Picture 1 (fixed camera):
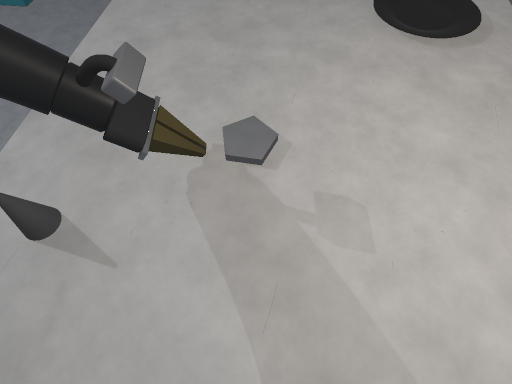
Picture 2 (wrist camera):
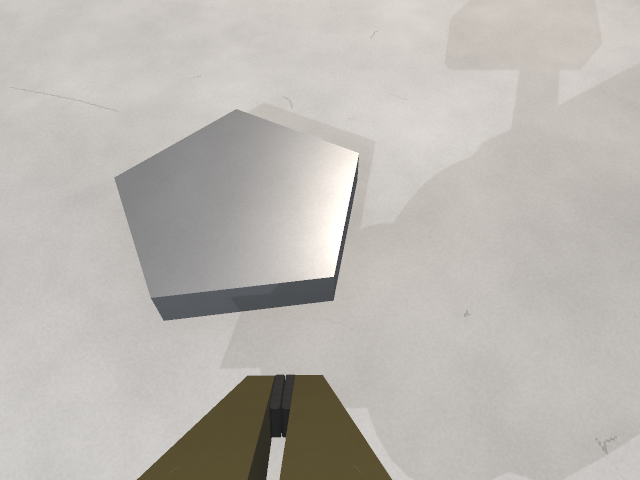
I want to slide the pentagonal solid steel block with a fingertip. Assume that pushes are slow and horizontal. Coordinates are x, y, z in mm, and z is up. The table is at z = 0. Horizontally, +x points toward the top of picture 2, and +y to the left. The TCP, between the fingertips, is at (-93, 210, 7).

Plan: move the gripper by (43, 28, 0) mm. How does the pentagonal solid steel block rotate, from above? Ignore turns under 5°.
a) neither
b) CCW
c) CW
c

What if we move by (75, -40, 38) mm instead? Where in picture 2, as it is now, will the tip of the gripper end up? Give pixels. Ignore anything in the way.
(433, 70)

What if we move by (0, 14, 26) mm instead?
(209, 344)

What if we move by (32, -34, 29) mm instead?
(424, 213)

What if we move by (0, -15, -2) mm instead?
(346, 390)

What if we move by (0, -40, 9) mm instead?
(454, 373)
